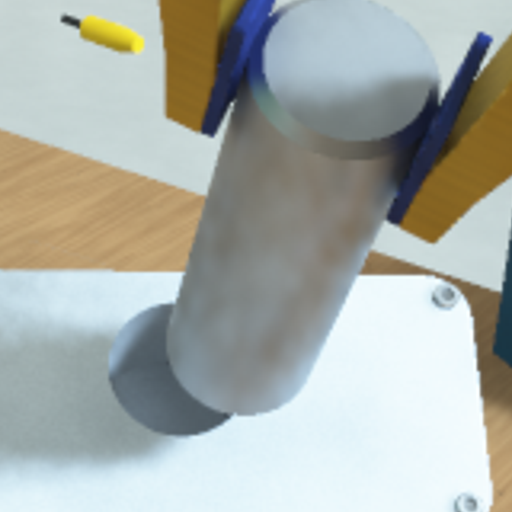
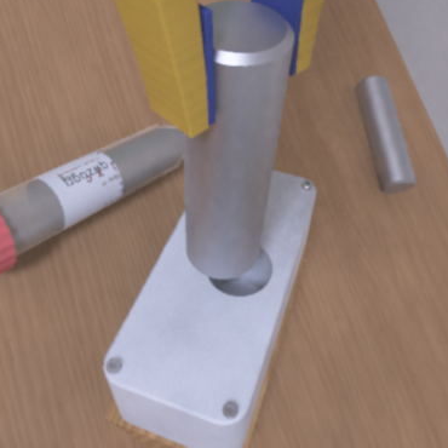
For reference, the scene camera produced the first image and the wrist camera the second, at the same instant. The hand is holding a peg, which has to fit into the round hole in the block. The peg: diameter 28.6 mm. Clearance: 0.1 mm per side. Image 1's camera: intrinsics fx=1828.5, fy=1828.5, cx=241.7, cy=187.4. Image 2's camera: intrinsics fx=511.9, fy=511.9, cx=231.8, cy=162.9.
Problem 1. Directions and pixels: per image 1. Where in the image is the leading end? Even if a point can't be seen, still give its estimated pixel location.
(239, 349)

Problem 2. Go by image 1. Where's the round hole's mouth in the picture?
(179, 368)

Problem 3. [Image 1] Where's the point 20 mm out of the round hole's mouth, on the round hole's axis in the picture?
(191, 330)

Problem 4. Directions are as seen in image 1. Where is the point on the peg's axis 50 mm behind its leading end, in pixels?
(286, 227)

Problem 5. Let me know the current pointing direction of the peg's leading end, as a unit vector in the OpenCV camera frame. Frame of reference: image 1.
[-0.16, 0.48, 0.86]

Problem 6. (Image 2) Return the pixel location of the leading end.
(222, 249)

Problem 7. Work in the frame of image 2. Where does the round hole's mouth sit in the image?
(239, 266)

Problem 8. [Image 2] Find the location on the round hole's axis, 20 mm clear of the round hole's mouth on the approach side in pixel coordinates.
(240, 239)

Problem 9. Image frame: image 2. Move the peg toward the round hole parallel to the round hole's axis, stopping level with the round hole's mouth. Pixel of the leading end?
(222, 280)

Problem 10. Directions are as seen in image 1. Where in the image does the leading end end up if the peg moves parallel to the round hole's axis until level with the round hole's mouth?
(223, 390)

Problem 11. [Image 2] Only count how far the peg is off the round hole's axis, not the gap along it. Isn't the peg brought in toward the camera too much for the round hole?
Yes

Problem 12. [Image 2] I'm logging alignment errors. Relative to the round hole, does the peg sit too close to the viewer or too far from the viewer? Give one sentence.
It sits too close to the viewer.

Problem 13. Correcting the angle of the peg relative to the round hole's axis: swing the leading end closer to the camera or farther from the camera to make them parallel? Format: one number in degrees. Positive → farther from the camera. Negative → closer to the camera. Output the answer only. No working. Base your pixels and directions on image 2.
-1

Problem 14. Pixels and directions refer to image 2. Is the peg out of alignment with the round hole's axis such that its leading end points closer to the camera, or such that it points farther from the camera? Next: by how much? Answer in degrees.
Farther, 1 degree

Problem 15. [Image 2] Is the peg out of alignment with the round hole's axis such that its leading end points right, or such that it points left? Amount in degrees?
Left, 2 degrees

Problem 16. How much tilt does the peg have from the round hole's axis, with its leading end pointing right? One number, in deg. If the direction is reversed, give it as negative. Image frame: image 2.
-2

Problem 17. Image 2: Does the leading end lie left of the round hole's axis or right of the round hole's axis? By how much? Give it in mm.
Left, 7 mm

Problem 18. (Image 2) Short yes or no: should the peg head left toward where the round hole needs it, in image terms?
No
